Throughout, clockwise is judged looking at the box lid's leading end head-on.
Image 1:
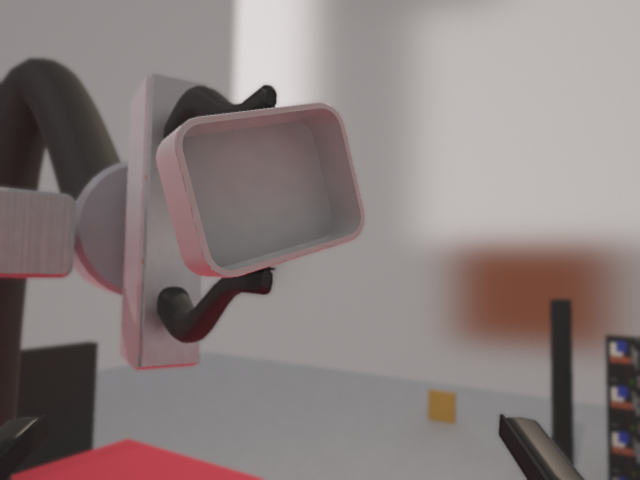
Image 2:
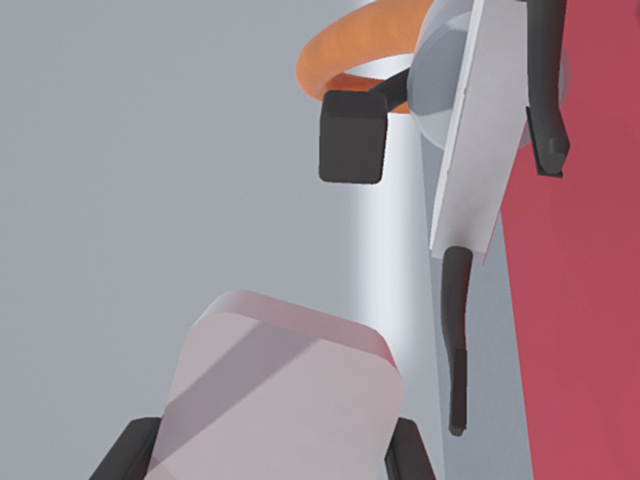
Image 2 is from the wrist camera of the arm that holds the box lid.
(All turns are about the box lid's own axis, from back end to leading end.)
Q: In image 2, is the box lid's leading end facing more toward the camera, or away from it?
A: Away
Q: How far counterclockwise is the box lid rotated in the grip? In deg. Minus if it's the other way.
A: 17
